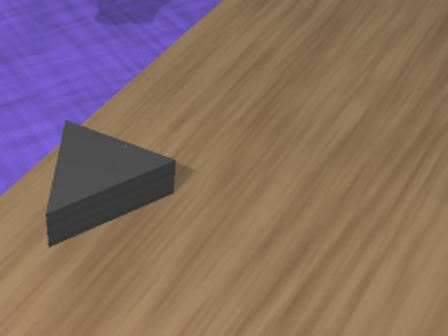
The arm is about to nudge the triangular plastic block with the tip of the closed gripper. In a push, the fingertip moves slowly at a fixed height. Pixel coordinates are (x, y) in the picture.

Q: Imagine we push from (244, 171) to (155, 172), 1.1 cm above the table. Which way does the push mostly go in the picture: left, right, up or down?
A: left

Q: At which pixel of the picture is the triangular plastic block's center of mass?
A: (96, 179)

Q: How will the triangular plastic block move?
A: It slides along with almost no turn.
